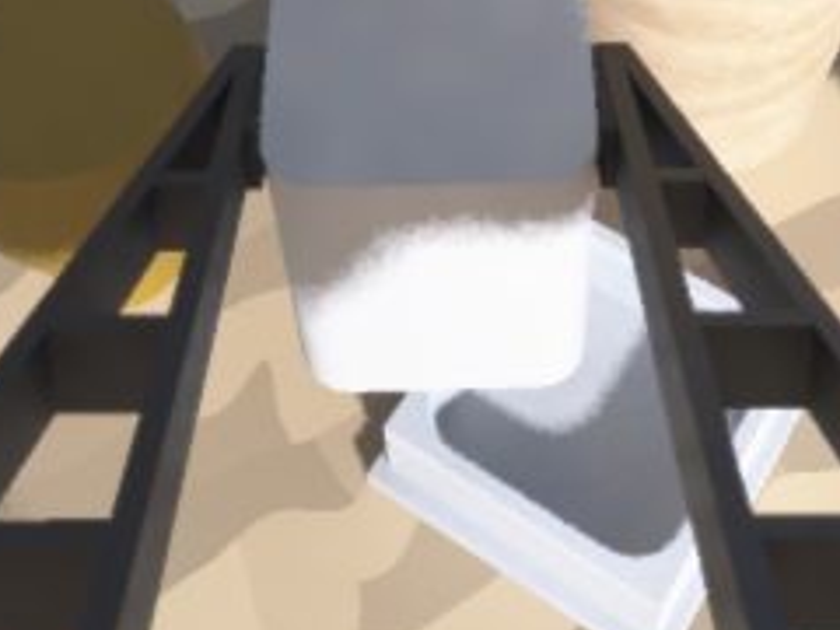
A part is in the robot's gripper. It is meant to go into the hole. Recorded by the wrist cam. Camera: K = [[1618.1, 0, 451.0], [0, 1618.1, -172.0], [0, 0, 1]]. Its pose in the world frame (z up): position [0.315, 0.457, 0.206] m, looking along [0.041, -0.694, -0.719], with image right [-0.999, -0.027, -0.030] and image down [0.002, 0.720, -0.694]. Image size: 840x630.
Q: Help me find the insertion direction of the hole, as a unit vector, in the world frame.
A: [0.00, 0.00, -1.00]
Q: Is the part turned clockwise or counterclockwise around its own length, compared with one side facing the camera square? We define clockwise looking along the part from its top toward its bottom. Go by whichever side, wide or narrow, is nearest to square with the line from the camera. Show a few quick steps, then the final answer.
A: Across its bottom, its midline runs from [307, 262] to [578, 255]
Square to the camera, that would run from [307, 269] to [577, 248]
So it's rolled about 3° clockwise
Final answer: Clockwise
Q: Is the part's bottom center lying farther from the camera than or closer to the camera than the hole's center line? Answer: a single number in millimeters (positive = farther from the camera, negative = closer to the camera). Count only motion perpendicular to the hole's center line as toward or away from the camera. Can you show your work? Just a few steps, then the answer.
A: Bottom at [442, 258], hole at [599, 382]
Gap along the axis ≈ 18.0 mm
Pushed straight in, it lands at [447, 330]
Its miss has a component of 48.6 px farther from the camera
Scale that way ≈ 7.6 px/mm
Offset = 48.6 / 7.6 = 6.4 mm
Final answer: 6.4
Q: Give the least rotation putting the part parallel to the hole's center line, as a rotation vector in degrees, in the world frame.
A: [0, 0, 0]
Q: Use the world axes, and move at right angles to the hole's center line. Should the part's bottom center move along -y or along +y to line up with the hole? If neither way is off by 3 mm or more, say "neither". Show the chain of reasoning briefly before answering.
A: Move right ≈ 18.8 mm, along [-1.00, 0.01, 0.00]
Move farther from the camera ≈ -6.4 mm, along [-0.01, -1.00, 0.00]
y: 18.8 × 0.01 + -6.4 × -1.0 = 6.6 mm
Final answer: +y
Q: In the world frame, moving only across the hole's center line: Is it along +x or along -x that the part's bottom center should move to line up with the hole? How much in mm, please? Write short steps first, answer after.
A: Move right ≈ 18.8 mm, along [-1.00, 0.01, 0.00]
Move farther from the camera ≈ -6.4 mm, along [-0.01, -1.00, 0.00]
x: 18.8 × -1.0 + -6.4 × -0.01 = -18.7 mm
Final answer: -x, 18.7 mm
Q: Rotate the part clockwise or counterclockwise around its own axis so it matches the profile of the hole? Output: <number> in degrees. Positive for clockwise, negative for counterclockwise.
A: 34
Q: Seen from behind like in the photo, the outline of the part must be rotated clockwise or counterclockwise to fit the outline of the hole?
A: clockwise
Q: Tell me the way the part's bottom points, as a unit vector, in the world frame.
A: [0.00, 0.00, -1.00]
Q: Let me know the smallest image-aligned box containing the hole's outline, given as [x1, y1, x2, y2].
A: [413, 218, 779, 574]
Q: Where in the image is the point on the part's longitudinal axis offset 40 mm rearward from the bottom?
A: [429, 58]
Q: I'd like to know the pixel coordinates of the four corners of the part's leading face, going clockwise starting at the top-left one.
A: [313, 146], [570, 139], [588, 385], [300, 392]
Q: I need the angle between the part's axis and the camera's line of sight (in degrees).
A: 29 degrees
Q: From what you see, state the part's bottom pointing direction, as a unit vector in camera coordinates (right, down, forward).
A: [0.03, 0.69, 0.72]
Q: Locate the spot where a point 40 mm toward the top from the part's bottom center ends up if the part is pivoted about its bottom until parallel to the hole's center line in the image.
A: [429, 58]
